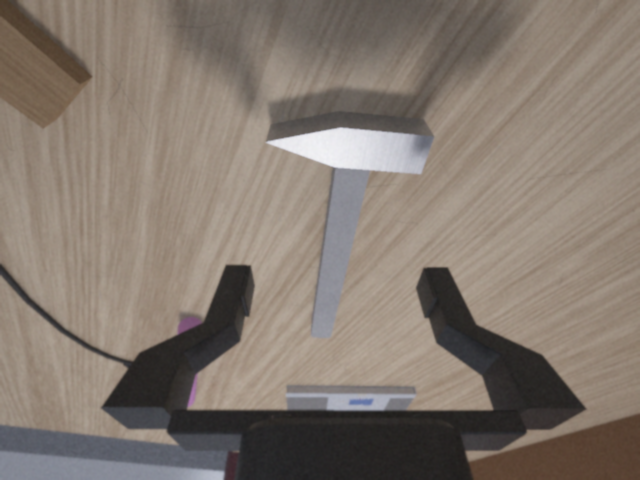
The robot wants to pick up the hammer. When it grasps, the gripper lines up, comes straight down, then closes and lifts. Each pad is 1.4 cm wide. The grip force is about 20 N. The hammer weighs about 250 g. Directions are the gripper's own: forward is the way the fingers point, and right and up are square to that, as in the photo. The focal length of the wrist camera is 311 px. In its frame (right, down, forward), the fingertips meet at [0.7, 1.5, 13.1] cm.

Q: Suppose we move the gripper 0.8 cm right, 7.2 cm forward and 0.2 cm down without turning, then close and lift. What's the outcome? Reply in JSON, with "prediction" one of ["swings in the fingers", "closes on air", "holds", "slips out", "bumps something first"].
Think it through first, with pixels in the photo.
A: Open fingertips: [285, 183] and [402, 185]
Their height above the table: 0.7 cm
Way in: clear.
The fingers overlap it by 0.8 cm from their tips.
Width at the pads: 1.9 cm
Once gripped, the pads press on it head-on.
Weight: about 250 g
Center of mass: [356, 163], 1.6 cm horizontally from the middle of where it's gripped
The pads can hold that.
Answer: {"prediction": "holds"}

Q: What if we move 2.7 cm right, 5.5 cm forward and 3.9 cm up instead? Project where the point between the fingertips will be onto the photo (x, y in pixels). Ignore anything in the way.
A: [393, 130]

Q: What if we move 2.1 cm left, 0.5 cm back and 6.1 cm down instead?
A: [292, 356]
